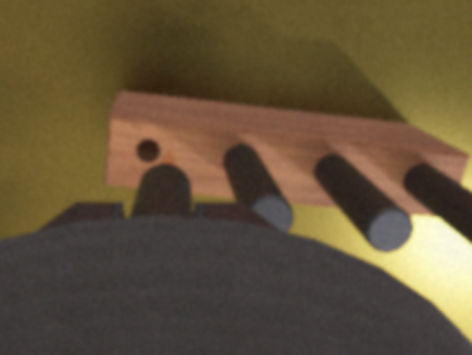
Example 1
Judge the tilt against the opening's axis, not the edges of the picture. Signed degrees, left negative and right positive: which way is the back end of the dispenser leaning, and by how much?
-2°

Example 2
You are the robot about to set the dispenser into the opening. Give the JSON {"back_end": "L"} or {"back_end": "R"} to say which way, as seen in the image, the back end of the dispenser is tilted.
{"back_end": "L"}

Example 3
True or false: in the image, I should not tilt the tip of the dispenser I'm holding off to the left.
False

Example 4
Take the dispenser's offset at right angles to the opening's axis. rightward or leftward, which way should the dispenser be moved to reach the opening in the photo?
leftward

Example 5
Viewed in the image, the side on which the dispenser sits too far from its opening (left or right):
Right

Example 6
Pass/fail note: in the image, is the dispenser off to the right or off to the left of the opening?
Off to the right

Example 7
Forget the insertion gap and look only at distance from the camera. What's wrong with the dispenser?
Too close to the camera.

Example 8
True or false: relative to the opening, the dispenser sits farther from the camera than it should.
False

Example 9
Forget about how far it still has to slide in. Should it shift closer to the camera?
No

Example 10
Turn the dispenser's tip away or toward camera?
toward
